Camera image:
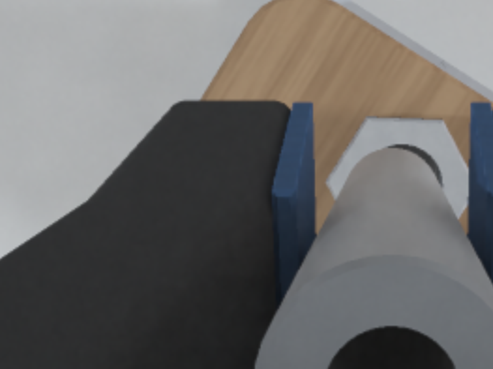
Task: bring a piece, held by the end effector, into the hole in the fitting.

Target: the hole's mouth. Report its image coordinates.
[401, 185]
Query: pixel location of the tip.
[391, 195]
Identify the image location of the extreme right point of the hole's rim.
[442, 185]
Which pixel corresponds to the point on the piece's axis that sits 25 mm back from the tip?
[391, 218]
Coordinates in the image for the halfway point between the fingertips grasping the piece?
[391, 242]
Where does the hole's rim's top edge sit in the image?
[401, 144]
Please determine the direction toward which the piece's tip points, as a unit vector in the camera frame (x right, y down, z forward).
[0.00, -0.10, 1.00]
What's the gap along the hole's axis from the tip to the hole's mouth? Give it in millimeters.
Can't tell exactly from nearly end-on: probably 21 to 39 mm. A side view would help.
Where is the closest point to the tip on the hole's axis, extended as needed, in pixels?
[404, 209]
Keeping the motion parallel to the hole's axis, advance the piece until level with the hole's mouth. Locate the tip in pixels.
[391, 173]
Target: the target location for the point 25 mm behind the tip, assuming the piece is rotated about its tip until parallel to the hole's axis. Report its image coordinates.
[391, 218]
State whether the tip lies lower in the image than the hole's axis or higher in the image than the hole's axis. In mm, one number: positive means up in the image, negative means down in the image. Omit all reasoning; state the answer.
1.5
